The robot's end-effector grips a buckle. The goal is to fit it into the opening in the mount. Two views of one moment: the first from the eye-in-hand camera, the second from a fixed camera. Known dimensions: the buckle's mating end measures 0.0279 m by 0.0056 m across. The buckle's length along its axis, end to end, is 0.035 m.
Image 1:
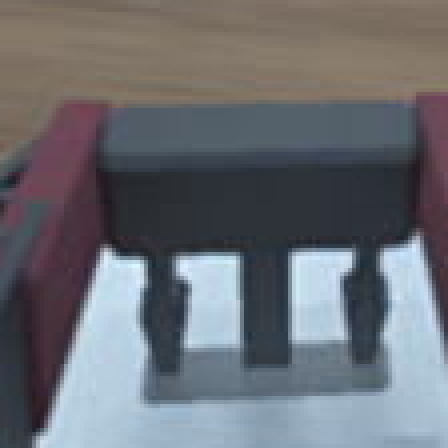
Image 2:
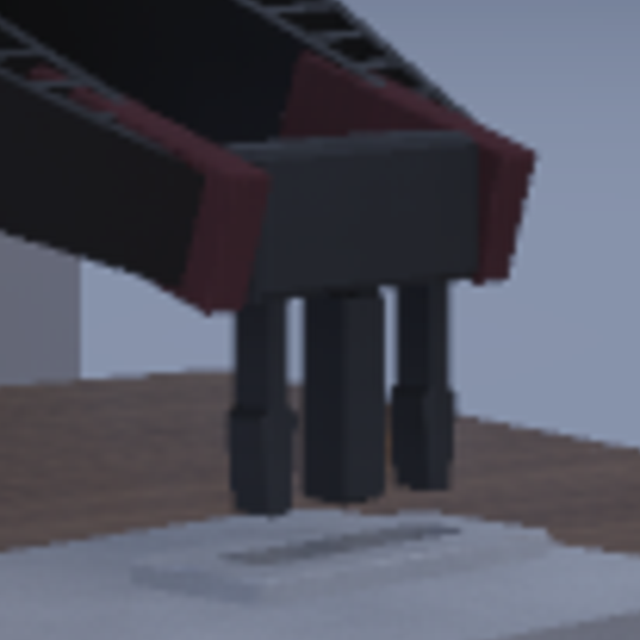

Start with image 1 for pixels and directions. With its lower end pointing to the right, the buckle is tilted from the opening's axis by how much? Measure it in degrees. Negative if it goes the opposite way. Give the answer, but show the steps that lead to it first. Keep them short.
Lower end at [267, 348]
30 mm back along its center line: [263, 163]
If it were straight, that would be at [263, 163]
The difference has a component of 0.0 px to the right
At about 9.93 px/mm, that's 0.0 / 9.93 = 0.0 mm
Its top leans asin(0.0 / 30) = 0° that way
=> 0
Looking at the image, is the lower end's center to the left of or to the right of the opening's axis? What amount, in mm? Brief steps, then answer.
Lower end at [267, 348], opening at [267, 370]
Gap along the axis ≈ 4.2 mm
Pushed straight in, it lands at [267, 370]
Its miss has a component of 0.0 px to the left
Scale that way ≈ 8.49 px/mm
Offset = 0.0 / 8.49 = 0.0 mm
=> 0.0 mm
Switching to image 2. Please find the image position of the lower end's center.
[343, 500]
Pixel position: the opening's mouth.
[343, 543]
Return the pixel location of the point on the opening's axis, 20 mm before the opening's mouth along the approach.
[343, 337]
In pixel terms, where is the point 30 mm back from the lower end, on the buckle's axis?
[343, 191]
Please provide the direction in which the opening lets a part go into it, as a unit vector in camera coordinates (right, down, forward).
[0.00, 1.00, -0.03]
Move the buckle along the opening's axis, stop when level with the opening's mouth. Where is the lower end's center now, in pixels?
[343, 543]
